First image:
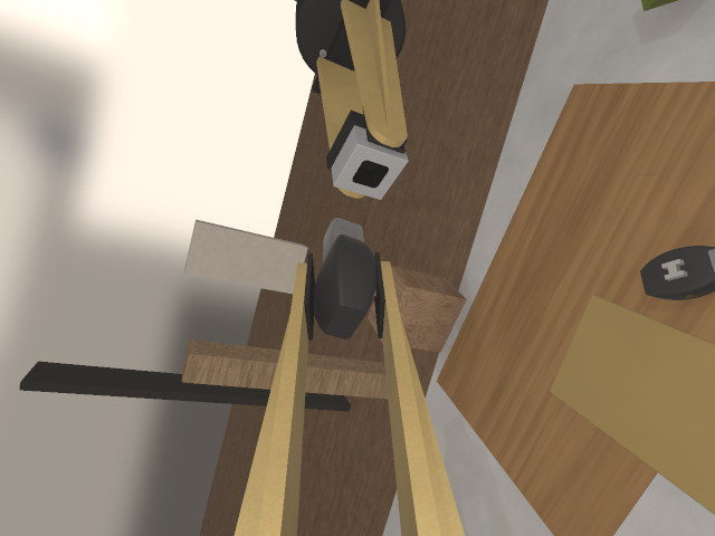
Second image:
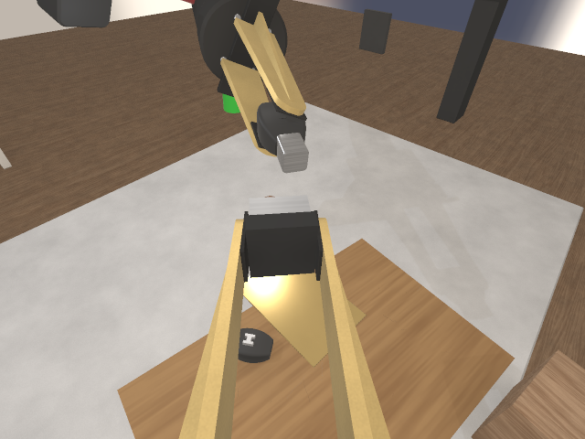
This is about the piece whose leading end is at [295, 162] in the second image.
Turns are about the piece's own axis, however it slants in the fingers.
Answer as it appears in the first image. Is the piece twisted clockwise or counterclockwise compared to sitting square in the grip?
clockwise

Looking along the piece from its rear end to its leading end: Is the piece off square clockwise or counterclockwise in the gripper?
clockwise

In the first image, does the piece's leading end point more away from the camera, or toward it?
away

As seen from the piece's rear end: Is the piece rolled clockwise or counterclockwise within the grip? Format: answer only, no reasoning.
clockwise
